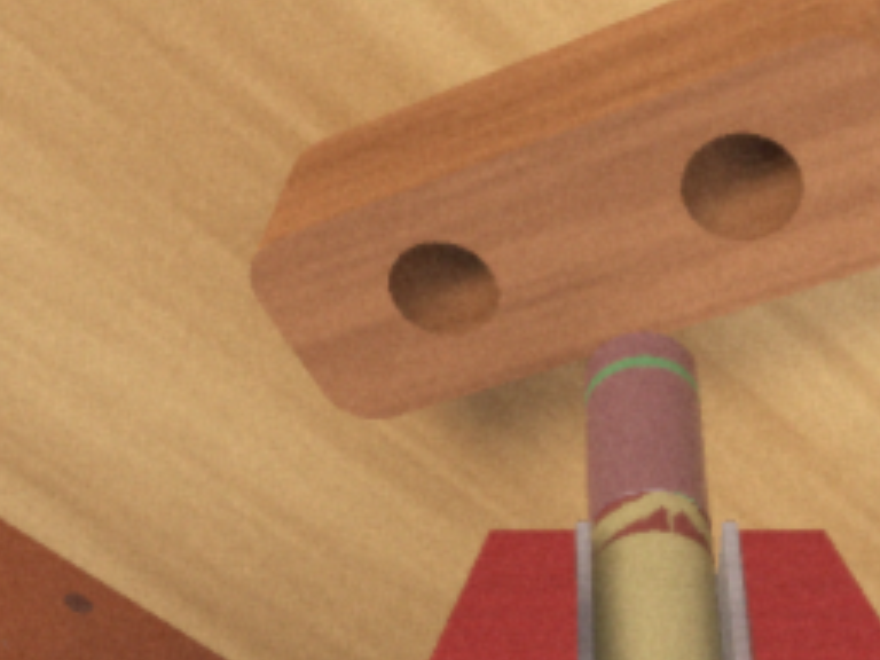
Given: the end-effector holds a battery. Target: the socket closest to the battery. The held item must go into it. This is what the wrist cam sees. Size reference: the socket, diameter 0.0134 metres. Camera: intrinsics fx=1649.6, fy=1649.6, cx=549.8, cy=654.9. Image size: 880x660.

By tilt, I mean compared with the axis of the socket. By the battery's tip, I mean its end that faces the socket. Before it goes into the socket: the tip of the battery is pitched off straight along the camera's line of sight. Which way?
Toward the lens

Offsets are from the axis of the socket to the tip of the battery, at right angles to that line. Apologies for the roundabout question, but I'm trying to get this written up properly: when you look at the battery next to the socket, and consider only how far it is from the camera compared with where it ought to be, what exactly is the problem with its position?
It's too close to the camera

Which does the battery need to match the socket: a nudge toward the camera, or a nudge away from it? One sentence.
It needs a nudge away from the camera.

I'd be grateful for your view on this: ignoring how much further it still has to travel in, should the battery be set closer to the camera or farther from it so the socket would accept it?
farther

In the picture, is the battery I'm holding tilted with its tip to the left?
Yes

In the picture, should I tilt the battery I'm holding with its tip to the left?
No

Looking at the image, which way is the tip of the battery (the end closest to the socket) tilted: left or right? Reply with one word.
left

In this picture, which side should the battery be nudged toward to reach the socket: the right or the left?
It should be nudged toward the right.
